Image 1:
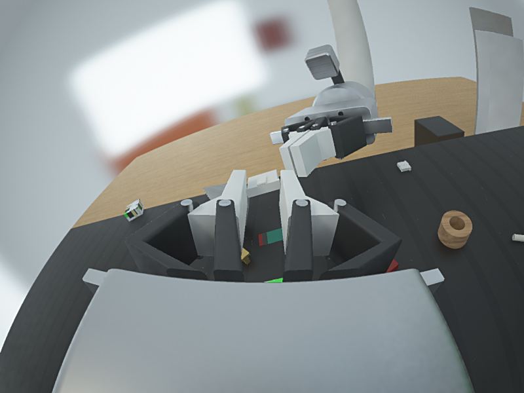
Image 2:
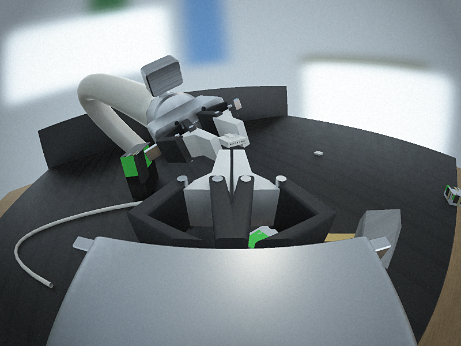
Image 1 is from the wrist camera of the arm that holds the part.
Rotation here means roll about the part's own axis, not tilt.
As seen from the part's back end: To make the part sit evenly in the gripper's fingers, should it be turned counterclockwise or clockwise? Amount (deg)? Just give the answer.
18° clockwise

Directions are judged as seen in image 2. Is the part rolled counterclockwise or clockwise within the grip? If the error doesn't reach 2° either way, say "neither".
Clockwise

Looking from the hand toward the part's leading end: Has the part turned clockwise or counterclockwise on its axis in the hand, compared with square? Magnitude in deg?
18° counterclockwise

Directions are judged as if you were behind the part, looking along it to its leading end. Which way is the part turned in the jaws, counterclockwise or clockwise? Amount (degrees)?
18° counterclockwise
